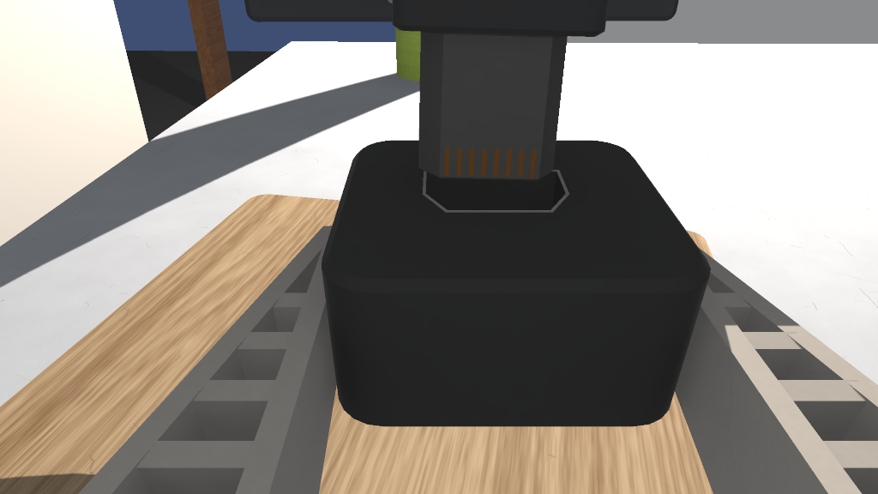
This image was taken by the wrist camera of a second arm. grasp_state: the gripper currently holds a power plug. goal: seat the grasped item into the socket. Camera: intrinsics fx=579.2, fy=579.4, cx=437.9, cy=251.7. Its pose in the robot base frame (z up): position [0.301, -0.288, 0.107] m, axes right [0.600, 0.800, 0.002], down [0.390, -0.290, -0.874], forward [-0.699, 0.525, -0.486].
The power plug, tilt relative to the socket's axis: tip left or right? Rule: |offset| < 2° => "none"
none
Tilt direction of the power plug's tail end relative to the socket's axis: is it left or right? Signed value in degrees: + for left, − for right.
-1
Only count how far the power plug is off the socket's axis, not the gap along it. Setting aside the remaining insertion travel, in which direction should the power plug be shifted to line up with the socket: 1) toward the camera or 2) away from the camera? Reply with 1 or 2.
1
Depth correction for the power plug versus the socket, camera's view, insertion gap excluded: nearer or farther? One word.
nearer
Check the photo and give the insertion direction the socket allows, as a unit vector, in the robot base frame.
[-0.04, 0.04, -1.00]
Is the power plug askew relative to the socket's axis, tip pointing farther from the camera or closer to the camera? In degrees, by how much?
10° closer
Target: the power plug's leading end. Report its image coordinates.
[484, 168]
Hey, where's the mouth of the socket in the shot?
[495, 189]
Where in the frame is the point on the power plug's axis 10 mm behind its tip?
[489, 93]
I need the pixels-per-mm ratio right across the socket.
7.4
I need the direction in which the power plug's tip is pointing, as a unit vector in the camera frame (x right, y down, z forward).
[-0.03, 0.92, 0.39]
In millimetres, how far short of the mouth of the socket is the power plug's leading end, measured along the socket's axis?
2 mm
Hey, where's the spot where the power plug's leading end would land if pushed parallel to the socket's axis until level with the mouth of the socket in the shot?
[484, 182]
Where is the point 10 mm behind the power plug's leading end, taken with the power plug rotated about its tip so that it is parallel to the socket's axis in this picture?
[488, 96]
